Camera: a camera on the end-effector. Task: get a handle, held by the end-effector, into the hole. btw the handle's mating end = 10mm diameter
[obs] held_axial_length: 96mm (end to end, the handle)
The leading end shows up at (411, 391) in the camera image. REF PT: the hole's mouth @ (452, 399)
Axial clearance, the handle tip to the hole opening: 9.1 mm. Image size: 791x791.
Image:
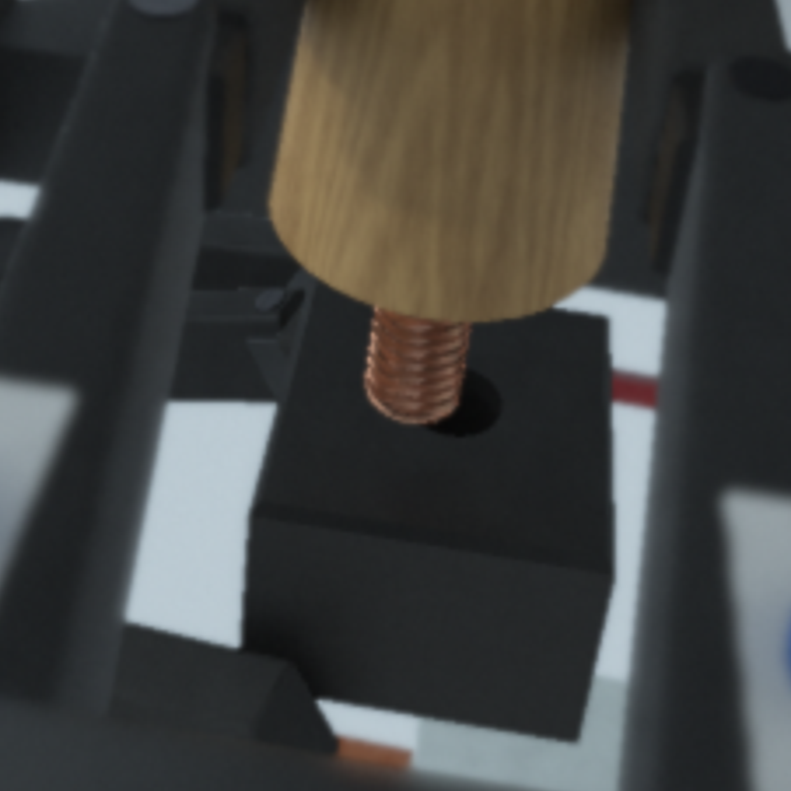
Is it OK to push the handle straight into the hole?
No. Move the handle 4.4 mm to the right and 9.6 mm further from the camera. Then slide it straight in.
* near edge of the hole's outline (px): (448, 435)
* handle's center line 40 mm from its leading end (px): (462, 50)
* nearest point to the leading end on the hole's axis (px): (461, 336)
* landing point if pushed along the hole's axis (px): (403, 457)
